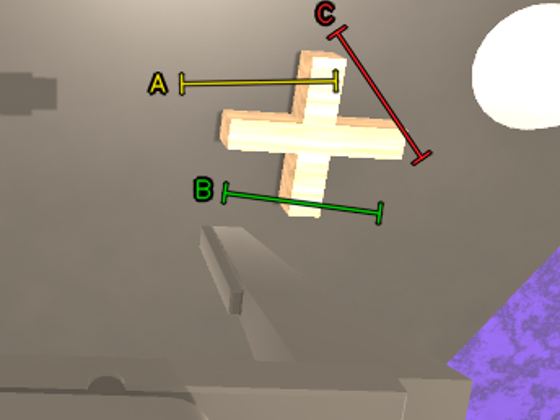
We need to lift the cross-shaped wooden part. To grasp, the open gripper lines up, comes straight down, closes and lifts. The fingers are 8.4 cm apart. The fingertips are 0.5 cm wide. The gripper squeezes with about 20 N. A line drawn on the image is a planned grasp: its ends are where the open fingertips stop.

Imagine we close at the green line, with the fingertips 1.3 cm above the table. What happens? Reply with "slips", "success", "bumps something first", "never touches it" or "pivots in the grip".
success
